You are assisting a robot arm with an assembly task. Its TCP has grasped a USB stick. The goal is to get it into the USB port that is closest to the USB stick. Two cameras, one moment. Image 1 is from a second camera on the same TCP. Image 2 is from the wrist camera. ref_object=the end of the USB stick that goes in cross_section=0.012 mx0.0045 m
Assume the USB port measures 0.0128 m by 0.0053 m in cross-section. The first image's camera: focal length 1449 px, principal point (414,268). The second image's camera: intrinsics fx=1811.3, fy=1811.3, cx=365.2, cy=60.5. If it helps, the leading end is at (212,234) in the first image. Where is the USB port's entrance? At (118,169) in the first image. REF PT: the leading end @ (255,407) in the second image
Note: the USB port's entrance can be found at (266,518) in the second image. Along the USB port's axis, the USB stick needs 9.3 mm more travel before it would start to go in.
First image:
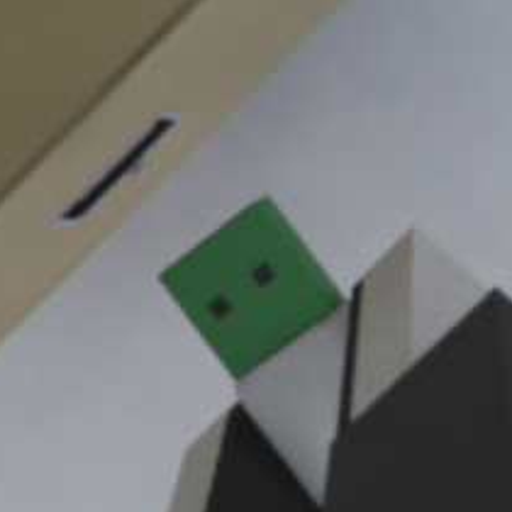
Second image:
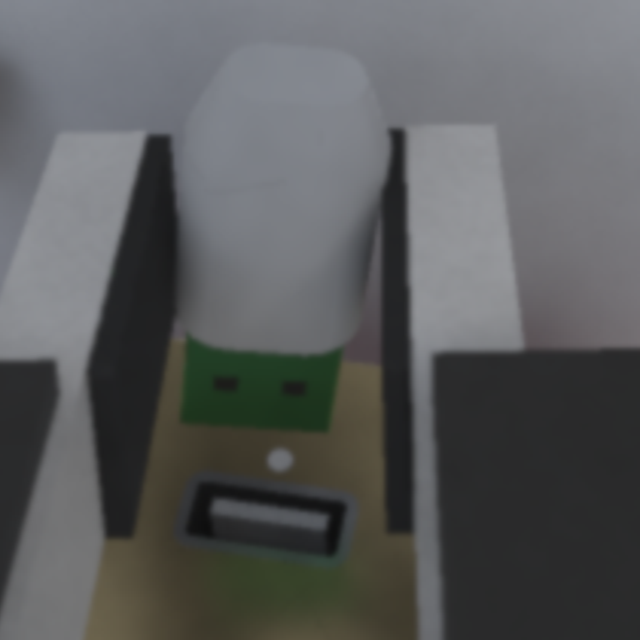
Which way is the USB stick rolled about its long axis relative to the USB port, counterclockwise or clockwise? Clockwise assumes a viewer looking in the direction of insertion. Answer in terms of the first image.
Counterclockwise

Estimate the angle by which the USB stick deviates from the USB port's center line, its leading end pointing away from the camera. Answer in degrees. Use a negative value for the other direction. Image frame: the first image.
-6

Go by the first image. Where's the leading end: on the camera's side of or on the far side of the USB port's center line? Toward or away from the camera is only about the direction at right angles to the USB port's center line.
Far side

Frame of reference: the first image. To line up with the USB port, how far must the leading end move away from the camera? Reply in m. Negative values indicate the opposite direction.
-0.0040

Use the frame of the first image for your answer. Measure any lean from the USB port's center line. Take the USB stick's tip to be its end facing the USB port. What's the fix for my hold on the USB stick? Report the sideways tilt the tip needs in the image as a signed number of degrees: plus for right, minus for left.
-6°

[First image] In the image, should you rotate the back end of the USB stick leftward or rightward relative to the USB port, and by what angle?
Rightward, 6°
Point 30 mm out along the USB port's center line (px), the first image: (350,418)
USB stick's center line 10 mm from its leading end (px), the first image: (278,323)
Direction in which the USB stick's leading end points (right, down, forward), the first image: [-0.59, -0.80, -0.04]
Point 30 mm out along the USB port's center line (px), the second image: (237,292)
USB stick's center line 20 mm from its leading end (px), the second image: (276,238)
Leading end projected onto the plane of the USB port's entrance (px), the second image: (263,471)
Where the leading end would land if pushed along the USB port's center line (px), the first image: (143,161)

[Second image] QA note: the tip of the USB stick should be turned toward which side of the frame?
Right

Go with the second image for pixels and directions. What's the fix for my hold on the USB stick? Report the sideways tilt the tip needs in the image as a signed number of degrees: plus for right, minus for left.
9°
